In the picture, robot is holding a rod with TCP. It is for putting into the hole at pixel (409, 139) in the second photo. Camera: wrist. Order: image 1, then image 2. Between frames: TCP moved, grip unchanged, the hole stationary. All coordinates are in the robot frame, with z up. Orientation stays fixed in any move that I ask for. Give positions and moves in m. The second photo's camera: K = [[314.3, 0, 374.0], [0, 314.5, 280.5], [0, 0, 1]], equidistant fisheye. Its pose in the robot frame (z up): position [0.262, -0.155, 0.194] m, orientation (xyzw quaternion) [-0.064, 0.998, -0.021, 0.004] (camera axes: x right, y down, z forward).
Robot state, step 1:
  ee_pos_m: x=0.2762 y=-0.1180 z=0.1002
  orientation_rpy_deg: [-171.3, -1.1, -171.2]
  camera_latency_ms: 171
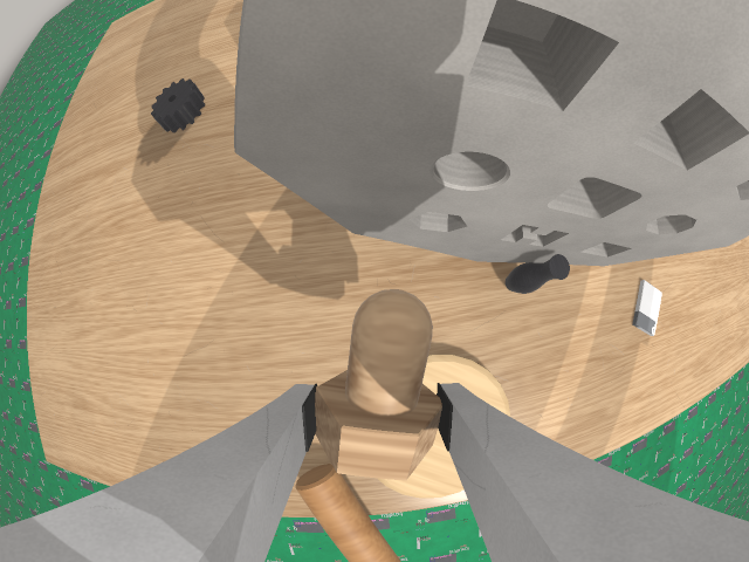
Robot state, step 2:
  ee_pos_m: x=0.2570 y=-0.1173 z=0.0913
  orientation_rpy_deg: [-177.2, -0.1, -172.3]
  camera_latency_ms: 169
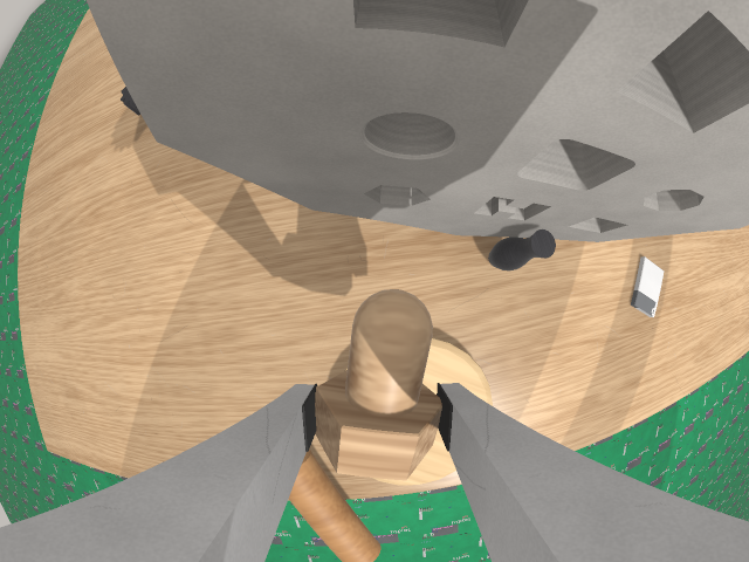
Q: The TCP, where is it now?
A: x=0.2570 y=-0.1173 z=0.0913
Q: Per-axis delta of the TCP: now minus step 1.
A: x=-0.0192 y=0.0007 z=-0.0089
